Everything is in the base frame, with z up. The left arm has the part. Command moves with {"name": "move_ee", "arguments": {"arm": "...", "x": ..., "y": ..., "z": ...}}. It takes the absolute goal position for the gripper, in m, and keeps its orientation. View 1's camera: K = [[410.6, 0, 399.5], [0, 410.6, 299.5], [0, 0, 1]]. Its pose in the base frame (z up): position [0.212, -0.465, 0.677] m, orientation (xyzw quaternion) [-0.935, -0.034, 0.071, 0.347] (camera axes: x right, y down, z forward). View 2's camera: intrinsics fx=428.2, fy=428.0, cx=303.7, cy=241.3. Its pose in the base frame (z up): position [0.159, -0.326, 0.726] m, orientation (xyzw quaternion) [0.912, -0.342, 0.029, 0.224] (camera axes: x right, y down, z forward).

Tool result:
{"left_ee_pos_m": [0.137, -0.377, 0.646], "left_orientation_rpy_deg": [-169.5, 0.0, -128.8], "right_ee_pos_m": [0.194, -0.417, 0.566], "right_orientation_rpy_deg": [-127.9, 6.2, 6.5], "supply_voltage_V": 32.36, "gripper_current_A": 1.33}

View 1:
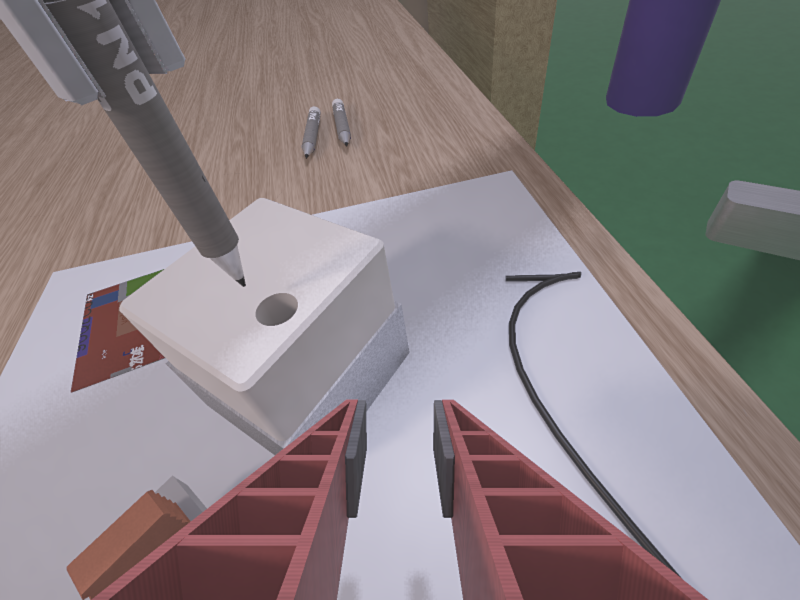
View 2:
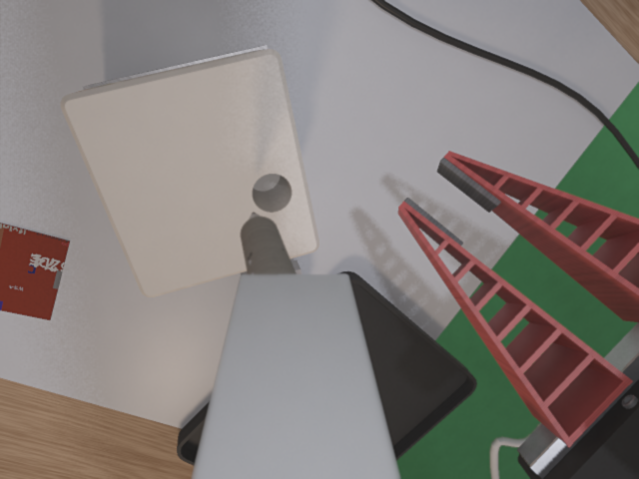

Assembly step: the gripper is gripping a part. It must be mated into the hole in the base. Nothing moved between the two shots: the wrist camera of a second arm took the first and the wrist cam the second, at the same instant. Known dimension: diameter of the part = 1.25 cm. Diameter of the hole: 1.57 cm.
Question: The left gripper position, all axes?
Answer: [0.137, -0.377, 0.646]

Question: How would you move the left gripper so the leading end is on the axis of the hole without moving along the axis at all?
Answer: {"name": "move_ee", "arguments": {"arm": "left", "x": 0.146, "y": -0.379, "z": 0.646}}
